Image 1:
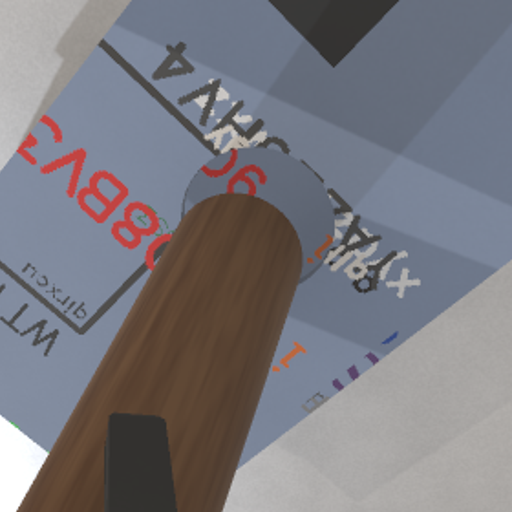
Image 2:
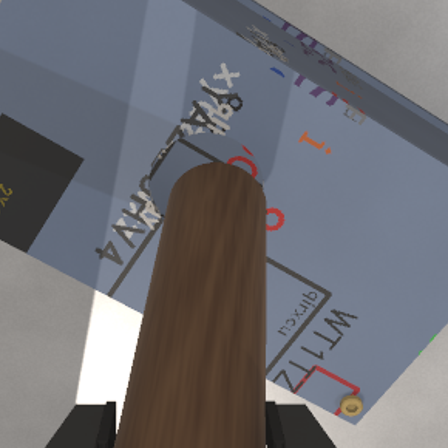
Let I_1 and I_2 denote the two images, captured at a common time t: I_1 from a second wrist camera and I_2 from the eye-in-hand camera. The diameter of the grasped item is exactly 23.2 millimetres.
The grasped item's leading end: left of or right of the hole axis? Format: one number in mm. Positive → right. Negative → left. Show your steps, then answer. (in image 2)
Leading end at (217, 207), hole at (205, 186)
Gap along the axis ≈ 8.5 mm
Pushed straight in, it lands at (216, 192)
Its miss has a component of 11.1 px right
Scale that way ≈ 4.12 px/mm
Offset = 11.1 / 4.12 = 2.7 mm
Final answer: 2.7

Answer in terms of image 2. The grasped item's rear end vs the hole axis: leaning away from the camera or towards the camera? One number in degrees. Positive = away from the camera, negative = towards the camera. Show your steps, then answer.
Leading end at (217, 207)
50 mm back along its center line: (204, 325)
If it were straight, that would be at (220, 325)
The difference has a component of 0.2 px towards the camera
At about 4.47 px/mm, that's 0.2 / 4.47 = 0.0 mm
Its rear end leans asin(0.0 / 50) = 0° that way
Final answer: 0

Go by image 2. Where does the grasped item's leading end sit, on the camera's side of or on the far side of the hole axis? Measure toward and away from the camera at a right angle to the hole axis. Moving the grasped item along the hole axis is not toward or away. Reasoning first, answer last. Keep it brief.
Image 2: leading end at (217, 207), hole at (205, 186)
Image 1: leading end at (236, 257), hole at (257, 223)
Let g be the gap along the axis, d the offset away from image 2's camera, and s the offset to the right in image 2
s ≈ 2.7 mm
In image 2 it looks 5.0 mm out along the axis: 0.42 g + 0.91 d - 0.01 s = 5.0
In image 1 it looks -1.0 mm across the axis (right is positive): -0.98 d + 0.19 s = -1.0
Solving: g = 8.6 mm, d = 1.5 mm
Final answer: Far side

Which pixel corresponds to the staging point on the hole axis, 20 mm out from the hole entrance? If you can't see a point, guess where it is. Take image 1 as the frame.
(234, 278)

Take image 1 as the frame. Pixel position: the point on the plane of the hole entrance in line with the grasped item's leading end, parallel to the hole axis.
(246, 235)
